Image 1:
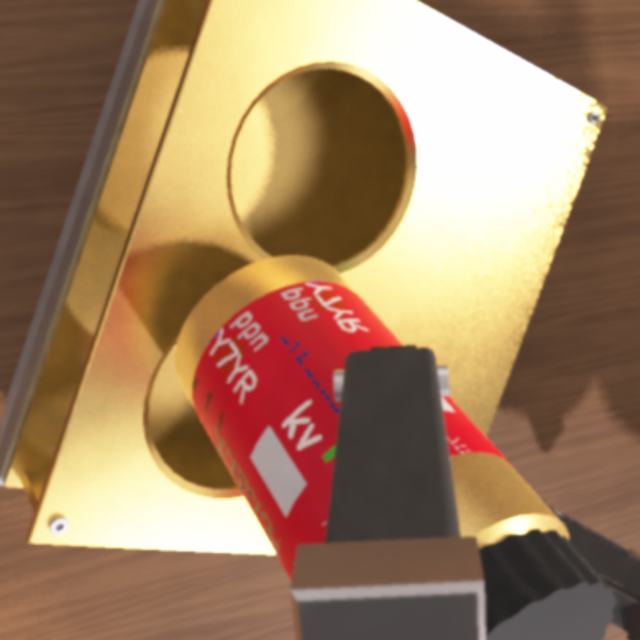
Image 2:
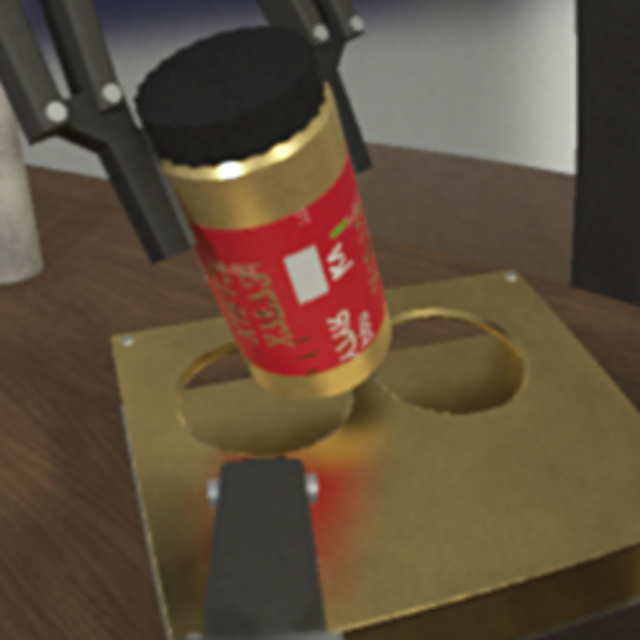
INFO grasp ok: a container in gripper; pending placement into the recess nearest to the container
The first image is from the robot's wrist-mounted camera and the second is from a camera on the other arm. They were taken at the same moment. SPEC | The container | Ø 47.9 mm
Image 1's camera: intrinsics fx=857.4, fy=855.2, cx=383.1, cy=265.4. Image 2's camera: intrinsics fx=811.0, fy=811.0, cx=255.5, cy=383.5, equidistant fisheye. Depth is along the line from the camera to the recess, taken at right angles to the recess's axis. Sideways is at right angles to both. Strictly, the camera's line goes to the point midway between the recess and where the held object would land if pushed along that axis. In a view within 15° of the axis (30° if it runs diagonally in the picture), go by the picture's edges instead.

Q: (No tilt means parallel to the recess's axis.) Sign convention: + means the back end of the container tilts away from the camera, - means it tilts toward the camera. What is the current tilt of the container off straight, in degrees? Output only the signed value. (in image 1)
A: +13
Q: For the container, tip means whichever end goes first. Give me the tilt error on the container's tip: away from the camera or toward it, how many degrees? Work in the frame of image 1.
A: Toward the camera, 13°
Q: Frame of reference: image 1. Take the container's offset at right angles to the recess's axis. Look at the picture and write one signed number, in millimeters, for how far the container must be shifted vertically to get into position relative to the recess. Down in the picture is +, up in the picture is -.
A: +15.9 mm
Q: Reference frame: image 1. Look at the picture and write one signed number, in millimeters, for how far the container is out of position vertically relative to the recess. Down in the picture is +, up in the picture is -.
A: -15.9 mm
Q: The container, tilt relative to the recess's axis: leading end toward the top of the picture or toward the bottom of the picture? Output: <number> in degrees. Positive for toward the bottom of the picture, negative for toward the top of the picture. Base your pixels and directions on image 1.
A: -12
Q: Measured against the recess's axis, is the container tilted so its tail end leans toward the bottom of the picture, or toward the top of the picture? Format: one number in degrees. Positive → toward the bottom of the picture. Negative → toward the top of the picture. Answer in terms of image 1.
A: 12
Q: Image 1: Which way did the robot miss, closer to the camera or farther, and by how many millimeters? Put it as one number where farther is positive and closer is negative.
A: -15.6 mm
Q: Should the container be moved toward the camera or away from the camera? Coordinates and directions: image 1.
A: away from the camera
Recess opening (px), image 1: (249, 399)
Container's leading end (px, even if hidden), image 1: (264, 332)
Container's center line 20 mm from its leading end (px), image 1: (299, 381)
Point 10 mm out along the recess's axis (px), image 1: (265, 414)
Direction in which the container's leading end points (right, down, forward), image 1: [-0.51, -0.53, 0.68]
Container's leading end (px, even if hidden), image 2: (318, 343)
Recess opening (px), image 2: (263, 392)
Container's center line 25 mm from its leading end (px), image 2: (300, 289)
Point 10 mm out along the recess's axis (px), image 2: (262, 368)
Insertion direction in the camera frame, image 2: [0.03, 0.76, 0.65]
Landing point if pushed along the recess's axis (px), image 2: (318, 366)
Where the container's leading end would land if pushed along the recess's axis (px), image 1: (248, 321)
